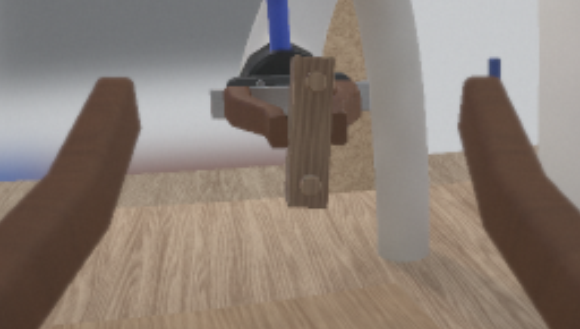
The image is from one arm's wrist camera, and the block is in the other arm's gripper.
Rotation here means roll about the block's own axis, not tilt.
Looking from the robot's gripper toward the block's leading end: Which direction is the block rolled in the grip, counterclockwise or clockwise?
Counterclockwise
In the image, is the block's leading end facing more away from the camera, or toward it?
Toward
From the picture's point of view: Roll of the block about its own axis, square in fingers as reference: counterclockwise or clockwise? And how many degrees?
Clockwise, 6°
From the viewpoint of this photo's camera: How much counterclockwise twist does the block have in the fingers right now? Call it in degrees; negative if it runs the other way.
-6
